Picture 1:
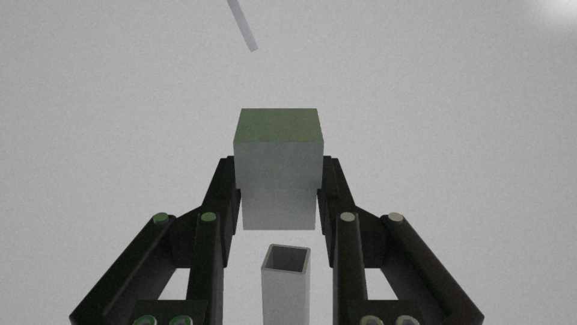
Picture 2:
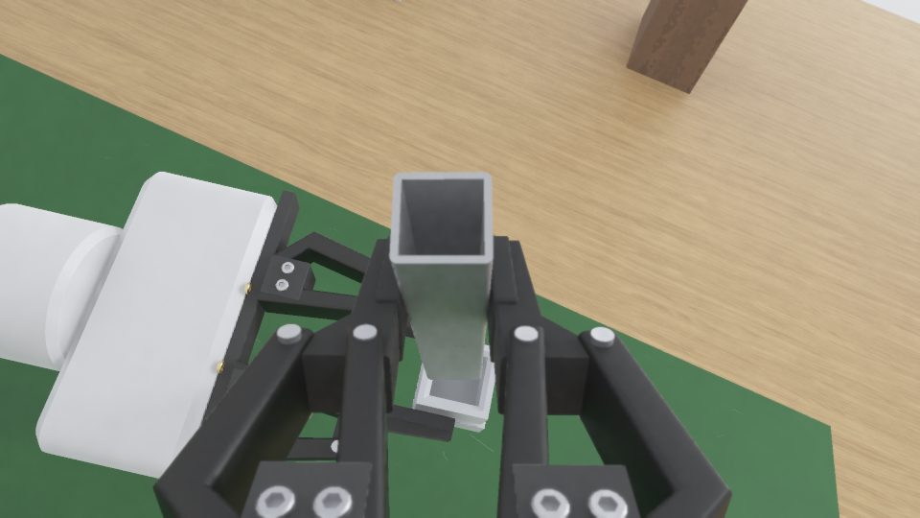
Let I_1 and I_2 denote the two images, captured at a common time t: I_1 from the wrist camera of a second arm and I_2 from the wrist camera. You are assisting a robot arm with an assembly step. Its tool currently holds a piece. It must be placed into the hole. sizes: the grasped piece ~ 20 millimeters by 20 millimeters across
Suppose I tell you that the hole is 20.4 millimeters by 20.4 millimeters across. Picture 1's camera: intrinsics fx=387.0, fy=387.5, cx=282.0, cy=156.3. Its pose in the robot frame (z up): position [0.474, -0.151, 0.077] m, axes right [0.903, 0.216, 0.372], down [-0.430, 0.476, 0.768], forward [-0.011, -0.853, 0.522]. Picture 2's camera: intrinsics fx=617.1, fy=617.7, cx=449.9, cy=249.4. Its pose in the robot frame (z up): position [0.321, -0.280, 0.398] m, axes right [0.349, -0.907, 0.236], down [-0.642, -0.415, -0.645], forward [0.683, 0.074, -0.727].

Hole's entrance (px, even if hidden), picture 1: (279, 208)
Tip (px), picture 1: (286, 258)
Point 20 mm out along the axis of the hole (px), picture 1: (279, 243)
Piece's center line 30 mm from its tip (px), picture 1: (287, 309)
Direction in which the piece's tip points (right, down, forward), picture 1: [-0.01, -0.92, -0.38]
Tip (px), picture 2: (454, 352)
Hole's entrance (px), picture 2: (459, 375)
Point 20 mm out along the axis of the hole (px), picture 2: (464, 366)
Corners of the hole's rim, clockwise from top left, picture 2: (440, 345), (488, 356), (479, 405), (429, 394)
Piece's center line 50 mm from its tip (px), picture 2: (450, 313)
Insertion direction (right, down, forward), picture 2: [-0.07, 0.35, 0.93]
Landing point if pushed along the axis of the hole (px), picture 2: (449, 364)
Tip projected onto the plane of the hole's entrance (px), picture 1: (286, 215)
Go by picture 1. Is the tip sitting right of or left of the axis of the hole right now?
Right
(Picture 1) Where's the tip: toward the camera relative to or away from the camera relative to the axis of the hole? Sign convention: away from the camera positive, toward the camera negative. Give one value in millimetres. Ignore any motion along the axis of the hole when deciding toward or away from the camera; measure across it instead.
-4.8
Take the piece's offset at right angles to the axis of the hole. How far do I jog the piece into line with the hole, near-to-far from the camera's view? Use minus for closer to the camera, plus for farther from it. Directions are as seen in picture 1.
+4.8 mm
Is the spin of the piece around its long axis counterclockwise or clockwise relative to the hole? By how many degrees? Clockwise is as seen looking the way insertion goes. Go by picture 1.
Counterclockwise, 11.4°
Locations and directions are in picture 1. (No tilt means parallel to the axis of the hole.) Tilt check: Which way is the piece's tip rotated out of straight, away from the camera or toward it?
The tip is rotated 6.0° away from the camera.
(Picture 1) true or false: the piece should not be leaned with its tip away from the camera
true
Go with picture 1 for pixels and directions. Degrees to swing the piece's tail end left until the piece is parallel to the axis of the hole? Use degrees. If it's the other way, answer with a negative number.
+0.7
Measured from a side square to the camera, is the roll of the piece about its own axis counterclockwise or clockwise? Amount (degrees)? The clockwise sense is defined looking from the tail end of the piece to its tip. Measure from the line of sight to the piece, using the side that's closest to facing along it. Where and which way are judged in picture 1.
Counterclockwise, 11.2°
